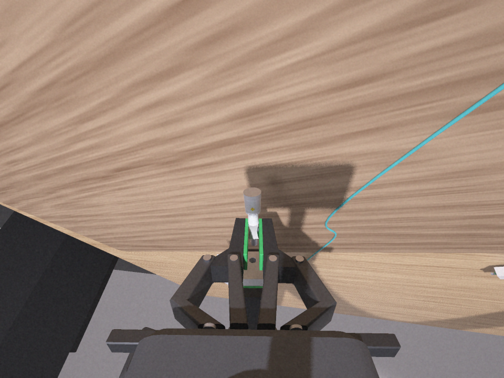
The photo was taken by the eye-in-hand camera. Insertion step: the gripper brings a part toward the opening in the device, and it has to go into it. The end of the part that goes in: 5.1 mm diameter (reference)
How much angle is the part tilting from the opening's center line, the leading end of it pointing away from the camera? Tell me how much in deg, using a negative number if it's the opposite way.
0

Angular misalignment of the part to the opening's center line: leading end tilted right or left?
Right

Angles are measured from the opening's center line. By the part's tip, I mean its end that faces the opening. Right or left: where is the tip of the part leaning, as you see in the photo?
right

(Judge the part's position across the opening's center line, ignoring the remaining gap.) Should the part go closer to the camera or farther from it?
Closer

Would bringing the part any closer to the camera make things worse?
No
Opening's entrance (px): (252, 260)
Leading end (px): (254, 243)
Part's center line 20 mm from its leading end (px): (253, 222)
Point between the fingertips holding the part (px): (253, 225)
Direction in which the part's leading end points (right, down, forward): [0.03, 0.86, 0.51]
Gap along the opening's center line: 15.4 mm
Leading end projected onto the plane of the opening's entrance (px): (254, 258)
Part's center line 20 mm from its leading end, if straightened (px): (254, 222)
